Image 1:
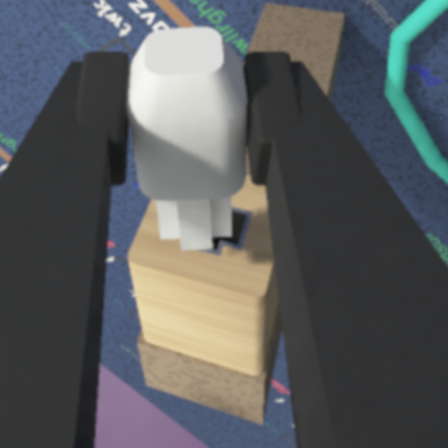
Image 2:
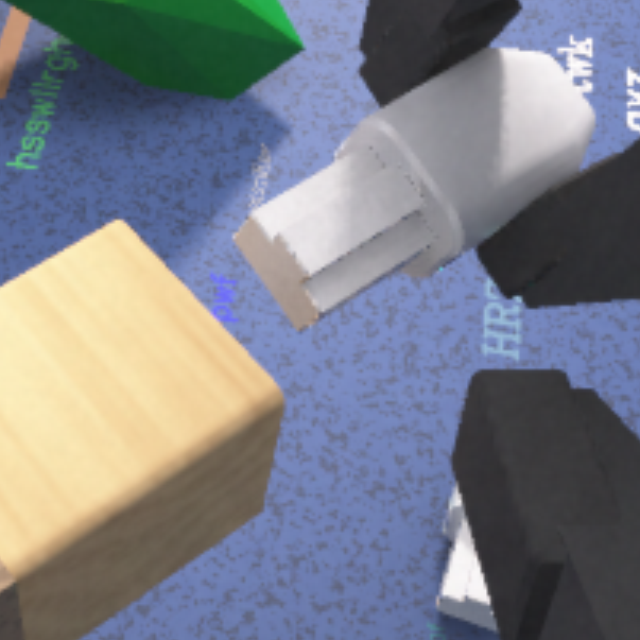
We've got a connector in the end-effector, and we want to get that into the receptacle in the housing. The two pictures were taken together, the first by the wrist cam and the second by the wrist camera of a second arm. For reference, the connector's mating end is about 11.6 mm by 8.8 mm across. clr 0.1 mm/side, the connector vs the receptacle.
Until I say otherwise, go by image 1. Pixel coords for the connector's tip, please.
(195, 221)

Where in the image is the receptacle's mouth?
(211, 221)

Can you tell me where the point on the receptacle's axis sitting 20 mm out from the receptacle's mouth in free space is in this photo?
(207, 149)

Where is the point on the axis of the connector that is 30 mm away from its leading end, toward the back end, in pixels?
(186, 91)

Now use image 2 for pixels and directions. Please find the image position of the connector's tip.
(274, 274)

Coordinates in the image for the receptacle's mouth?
(190, 370)

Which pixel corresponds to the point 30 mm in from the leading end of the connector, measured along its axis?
(498, 136)

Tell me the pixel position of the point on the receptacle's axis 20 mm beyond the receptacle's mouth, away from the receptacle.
(343, 272)

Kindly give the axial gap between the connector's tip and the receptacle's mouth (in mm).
10.1 mm

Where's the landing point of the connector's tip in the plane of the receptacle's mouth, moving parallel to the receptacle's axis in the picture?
(192, 326)

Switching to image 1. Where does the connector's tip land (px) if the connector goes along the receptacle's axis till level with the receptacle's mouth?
(198, 255)

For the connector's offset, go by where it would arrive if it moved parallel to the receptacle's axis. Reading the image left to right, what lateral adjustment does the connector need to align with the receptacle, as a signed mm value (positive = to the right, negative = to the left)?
+2.8 mm

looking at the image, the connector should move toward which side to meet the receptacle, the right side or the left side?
the right side

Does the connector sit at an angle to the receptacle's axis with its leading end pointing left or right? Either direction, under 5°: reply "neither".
neither

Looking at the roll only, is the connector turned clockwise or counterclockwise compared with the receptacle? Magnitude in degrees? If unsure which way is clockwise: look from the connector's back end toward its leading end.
counterclockwise, 19°

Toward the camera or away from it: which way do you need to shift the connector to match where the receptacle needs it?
Away

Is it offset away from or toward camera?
Toward
